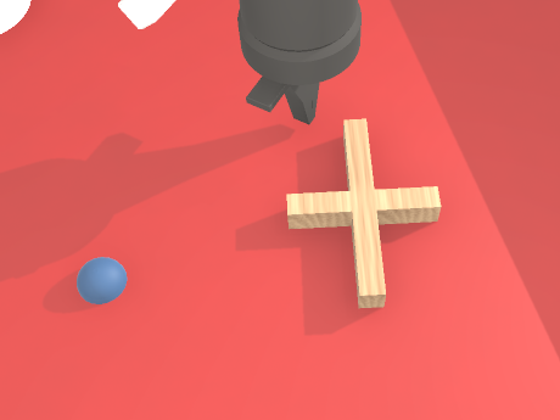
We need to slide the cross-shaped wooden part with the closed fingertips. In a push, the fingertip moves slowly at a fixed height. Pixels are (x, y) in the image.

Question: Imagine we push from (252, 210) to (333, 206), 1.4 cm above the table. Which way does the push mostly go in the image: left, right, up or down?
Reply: right

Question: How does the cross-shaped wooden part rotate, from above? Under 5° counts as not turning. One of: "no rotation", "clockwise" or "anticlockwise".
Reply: no rotation
